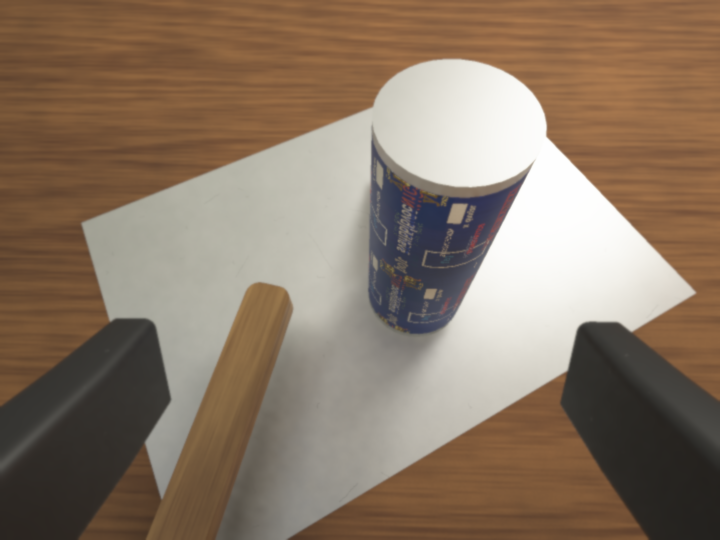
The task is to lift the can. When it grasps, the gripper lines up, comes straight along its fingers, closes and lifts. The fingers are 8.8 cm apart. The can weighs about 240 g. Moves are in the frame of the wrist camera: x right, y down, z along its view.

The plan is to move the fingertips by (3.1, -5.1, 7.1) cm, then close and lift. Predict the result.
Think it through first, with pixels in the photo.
Open fingertips: (328, 190) and (560, 191)
Their height above the table: 9.8 cm
Way in: clear.
The fingers overlap it by 4.3 cm from their tips.
Width at the pads: 5.2 cm
Once gripped, the pads press on it head-on.
Weight: about 240 g
Center of mass: (429, 232)
The pads can hold that.
Answer: It's held firmly, and lifts cleanly.

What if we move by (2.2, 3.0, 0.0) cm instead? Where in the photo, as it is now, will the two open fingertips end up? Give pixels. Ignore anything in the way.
(263, 499) and (666, 504)

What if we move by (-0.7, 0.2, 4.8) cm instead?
(208, 338) and (477, 340)
